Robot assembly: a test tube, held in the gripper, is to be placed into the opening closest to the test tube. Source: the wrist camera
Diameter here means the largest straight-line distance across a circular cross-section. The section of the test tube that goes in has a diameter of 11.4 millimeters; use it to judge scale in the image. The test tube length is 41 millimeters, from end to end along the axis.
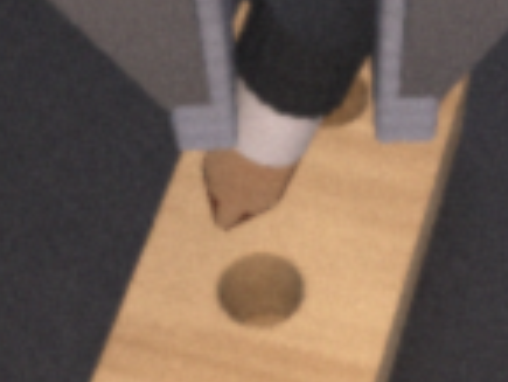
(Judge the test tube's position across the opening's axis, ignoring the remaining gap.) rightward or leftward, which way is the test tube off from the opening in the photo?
leftward

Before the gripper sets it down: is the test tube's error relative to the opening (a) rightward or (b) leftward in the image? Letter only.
b

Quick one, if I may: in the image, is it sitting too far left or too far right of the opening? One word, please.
left

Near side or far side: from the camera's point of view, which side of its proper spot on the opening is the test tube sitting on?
Far side

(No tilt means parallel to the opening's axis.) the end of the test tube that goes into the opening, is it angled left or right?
left
